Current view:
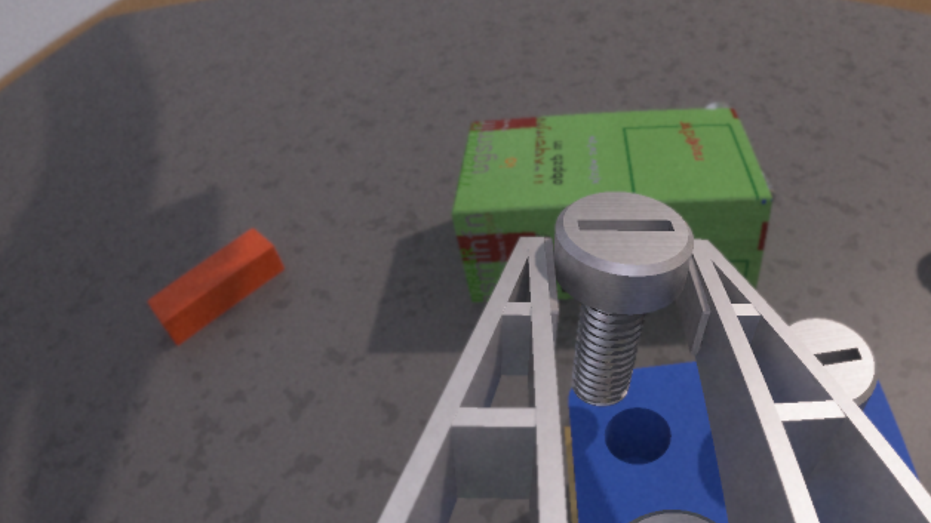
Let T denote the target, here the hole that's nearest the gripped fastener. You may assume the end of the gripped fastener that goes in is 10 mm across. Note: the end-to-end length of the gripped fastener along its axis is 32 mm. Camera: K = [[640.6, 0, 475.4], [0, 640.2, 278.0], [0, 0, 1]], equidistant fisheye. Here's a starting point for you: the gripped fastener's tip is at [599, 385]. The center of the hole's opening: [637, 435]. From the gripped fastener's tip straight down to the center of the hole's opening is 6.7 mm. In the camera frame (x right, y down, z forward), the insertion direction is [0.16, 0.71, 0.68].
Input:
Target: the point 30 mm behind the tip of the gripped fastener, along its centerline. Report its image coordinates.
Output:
[624, 239]
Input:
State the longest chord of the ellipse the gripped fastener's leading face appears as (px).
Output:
57 px
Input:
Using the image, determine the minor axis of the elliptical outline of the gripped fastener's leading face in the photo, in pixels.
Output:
43 px
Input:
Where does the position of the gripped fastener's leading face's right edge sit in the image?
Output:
[628, 388]
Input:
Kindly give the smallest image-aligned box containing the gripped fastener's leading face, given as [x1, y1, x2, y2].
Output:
[571, 364, 628, 407]
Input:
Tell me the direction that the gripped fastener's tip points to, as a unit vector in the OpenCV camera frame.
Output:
[0.02, 0.77, 0.64]
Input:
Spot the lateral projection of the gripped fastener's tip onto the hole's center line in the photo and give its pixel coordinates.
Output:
[639, 413]
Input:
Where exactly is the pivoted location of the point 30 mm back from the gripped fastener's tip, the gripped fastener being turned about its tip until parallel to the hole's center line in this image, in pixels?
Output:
[595, 251]
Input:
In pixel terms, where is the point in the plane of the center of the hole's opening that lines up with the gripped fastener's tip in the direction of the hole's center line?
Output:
[600, 407]
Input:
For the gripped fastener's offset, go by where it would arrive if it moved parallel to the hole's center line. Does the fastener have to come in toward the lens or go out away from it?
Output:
in
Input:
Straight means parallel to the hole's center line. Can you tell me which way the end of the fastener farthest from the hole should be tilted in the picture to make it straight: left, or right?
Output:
Left
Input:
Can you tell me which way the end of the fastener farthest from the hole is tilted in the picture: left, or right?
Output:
Right
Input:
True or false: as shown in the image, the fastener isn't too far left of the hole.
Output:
False
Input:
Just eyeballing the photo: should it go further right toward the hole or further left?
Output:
It should go further right.
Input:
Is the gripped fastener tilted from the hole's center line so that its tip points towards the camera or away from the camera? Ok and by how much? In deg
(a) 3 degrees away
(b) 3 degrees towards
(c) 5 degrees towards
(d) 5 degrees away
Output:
c
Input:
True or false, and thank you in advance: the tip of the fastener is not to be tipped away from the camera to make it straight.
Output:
False
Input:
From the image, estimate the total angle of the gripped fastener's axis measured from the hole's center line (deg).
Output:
9 degrees
